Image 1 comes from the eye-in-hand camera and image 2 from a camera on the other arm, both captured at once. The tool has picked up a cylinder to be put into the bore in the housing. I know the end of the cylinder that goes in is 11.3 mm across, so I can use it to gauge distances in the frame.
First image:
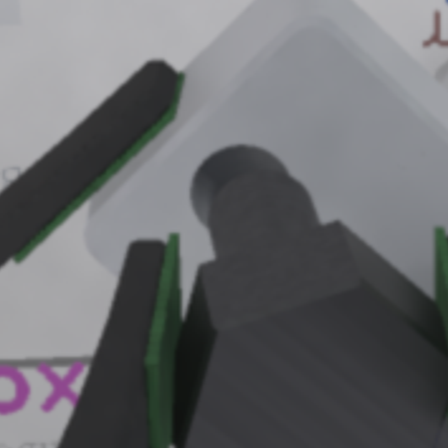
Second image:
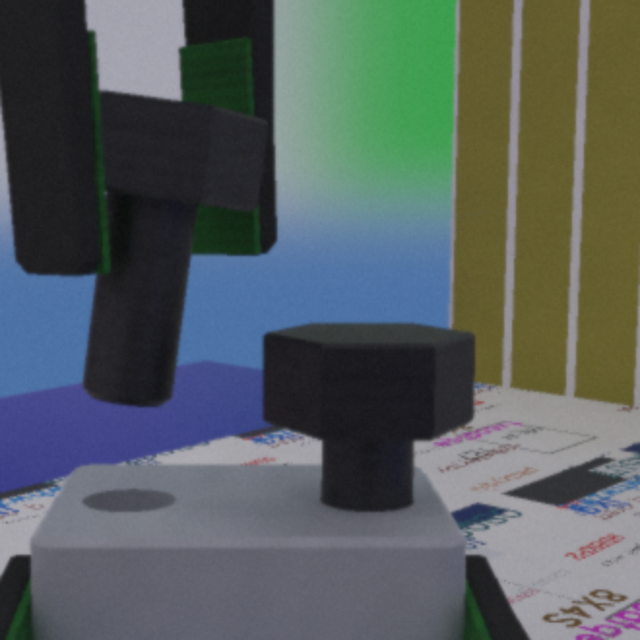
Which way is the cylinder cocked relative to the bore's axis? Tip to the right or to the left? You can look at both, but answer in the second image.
Left
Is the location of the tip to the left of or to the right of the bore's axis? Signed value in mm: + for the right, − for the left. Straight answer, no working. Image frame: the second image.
-0.2
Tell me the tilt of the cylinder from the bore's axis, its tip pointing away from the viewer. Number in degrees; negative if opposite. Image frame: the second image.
-1
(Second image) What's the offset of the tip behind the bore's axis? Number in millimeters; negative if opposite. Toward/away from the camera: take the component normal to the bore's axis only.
3.1
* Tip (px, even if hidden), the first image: (260, 214)
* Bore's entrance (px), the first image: (241, 193)
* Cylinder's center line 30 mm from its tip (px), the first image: (308, 370)
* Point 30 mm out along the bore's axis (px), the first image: (245, 315)
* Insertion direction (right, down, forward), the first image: [-0.06, -0.25, 0.97]
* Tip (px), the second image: (126, 400)
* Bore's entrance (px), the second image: (129, 500)
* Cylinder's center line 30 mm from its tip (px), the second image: (157, 159)
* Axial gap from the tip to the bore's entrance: 12.0 mm
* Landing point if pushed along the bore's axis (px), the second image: (127, 494)
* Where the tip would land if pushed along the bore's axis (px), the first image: (257, 171)
